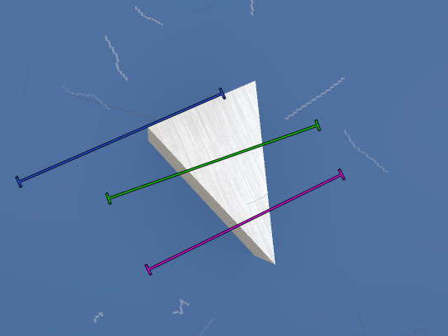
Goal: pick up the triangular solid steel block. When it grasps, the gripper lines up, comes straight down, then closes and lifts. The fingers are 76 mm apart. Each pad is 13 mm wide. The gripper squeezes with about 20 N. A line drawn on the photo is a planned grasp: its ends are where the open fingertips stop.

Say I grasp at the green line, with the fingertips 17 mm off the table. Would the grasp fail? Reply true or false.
false
